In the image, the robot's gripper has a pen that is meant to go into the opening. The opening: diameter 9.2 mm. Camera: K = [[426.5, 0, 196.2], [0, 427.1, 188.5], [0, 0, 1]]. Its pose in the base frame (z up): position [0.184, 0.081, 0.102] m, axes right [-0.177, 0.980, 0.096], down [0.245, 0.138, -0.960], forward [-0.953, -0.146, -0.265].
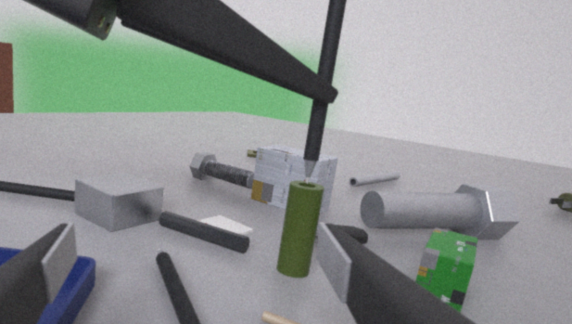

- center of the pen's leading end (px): [306, 182]
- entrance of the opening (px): [307, 185]
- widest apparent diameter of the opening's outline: 18 px
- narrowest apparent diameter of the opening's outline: 4 px
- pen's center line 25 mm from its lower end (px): [314, 135]
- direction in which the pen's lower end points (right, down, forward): [-0.10, 0.96, 0.26]
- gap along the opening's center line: 1.2 mm
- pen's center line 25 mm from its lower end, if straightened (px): [314, 135]
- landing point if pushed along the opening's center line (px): [306, 185]
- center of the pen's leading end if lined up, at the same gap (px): [307, 182]
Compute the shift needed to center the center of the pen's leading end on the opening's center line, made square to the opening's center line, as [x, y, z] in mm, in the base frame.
[-0.6, 0.3, 0.0]
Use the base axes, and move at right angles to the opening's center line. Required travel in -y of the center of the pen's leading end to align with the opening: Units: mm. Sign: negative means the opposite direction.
-0.3
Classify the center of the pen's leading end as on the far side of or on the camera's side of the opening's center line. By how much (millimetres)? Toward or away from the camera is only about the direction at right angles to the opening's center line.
Can't tell exactly from this view: somewhere between 2.0 mm to the camera's side and 8.0 mm to the far side. A closer look or another angle would help.
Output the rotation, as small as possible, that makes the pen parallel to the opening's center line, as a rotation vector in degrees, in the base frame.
[0, 0, 0]
